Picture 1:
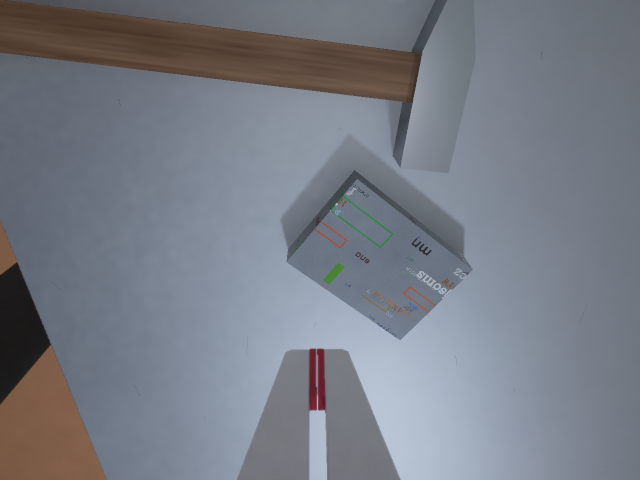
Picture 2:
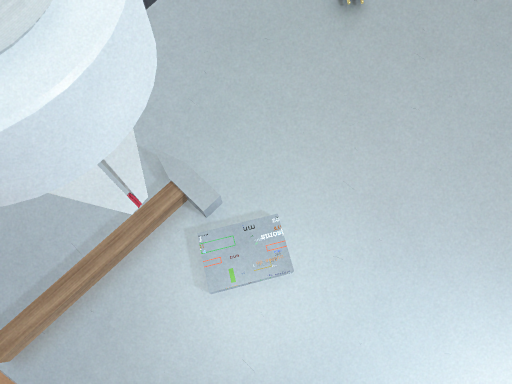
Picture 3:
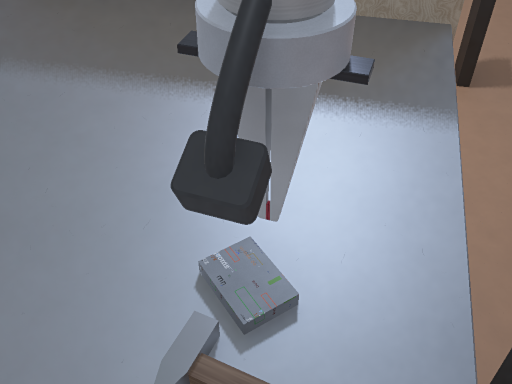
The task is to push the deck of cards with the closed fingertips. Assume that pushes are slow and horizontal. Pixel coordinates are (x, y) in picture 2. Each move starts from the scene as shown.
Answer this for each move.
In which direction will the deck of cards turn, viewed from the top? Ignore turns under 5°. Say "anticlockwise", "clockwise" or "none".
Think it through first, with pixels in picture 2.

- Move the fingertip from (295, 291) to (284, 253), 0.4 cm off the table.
Center of mass: (244, 253)
Looking along the push, its line passes 4.1 cm right of the center of mass.
Pushing on the right turns it counterclockwise.
Answer: anticlockwise

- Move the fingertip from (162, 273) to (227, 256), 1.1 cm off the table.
Center of mass: (244, 253)
Looking along the push, its line passes 0.1 cm left of the center of mass.
That leaves almost no lever to turn it.
Answer: none

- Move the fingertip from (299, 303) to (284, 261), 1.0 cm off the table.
Center of mass: (244, 253)
Looking along the push, its line passes 3.6 cm right of the center of mass.
Pushing on the right turns it counterclockwise.
Answer: anticlockwise

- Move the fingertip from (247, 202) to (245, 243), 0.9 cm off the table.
Center of mass: (244, 253)
The line of the push goes through the center of mass.
That leaves almost no lever to turn it.
Answer: none

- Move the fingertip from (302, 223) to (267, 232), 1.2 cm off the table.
Center of mass: (244, 253)
Looking along the push, its line passes 1.5 cm right of the center of mass.
Pushing on the right turns it counterclockwise.
Answer: anticlockwise
